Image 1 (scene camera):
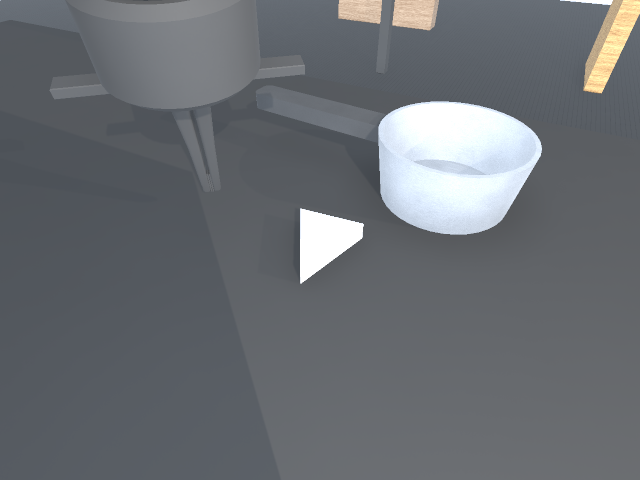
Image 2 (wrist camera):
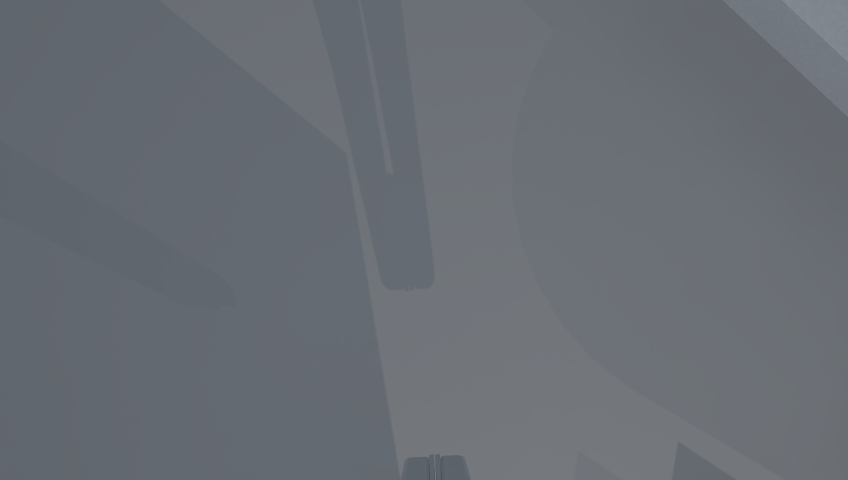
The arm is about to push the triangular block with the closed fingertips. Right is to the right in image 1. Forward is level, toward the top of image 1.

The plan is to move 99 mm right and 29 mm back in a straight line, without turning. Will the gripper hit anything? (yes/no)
no
